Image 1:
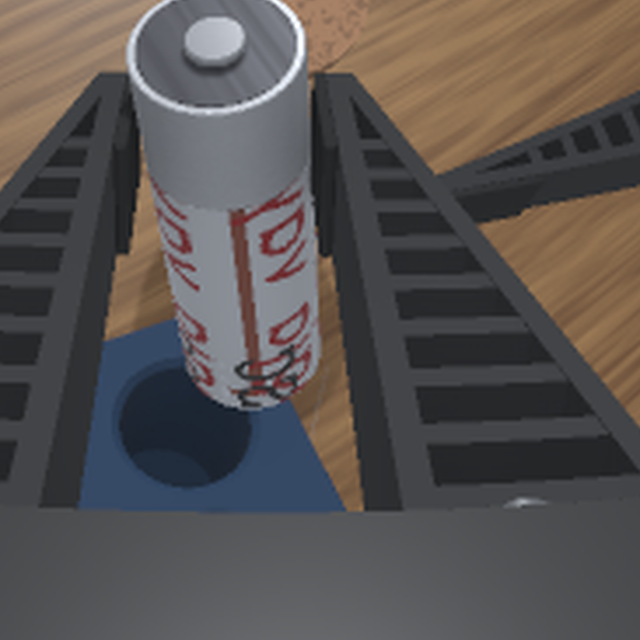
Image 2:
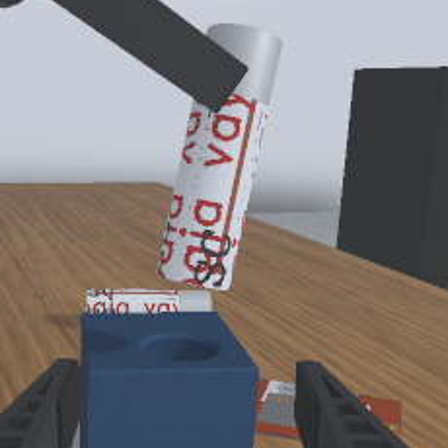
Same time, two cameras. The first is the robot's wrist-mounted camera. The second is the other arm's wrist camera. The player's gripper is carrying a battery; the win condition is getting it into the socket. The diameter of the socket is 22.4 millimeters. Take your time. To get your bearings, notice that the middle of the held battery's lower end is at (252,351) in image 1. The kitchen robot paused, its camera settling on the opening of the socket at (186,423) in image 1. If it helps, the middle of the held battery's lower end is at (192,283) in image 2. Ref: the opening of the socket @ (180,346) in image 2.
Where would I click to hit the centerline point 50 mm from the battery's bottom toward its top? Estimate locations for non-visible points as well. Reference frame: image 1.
(228,153)
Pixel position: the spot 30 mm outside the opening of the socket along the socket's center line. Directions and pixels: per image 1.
(209,355)
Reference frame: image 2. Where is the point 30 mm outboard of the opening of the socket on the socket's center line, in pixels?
(185,249)
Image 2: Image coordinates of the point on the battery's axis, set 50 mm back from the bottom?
(229,107)
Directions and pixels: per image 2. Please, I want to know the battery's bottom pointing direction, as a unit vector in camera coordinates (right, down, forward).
[-0.20, 0.98, 0.07]
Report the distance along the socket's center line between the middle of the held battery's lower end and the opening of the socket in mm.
22.3 mm
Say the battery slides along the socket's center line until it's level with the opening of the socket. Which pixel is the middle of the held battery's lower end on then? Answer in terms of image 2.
(188,356)
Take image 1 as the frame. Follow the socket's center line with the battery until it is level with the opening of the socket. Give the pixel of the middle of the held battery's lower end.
(232,402)
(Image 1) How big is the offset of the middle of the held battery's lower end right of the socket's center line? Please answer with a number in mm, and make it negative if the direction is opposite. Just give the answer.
+5.9
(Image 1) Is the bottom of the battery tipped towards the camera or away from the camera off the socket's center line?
towards
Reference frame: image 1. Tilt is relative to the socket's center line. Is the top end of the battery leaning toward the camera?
No
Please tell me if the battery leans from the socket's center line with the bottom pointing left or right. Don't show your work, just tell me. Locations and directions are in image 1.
right
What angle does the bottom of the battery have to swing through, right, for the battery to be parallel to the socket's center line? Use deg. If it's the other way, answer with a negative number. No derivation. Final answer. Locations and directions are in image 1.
-14
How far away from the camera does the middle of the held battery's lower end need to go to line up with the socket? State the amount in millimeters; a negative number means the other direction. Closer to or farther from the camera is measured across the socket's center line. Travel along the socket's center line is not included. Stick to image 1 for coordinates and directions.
-6.6
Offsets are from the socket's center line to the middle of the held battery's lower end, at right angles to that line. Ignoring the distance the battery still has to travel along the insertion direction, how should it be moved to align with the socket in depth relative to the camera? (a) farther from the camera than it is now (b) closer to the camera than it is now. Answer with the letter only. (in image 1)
b
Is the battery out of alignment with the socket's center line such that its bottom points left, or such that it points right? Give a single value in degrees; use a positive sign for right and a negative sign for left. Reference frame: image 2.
-9
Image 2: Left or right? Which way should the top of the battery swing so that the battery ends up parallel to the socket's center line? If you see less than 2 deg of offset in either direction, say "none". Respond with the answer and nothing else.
left
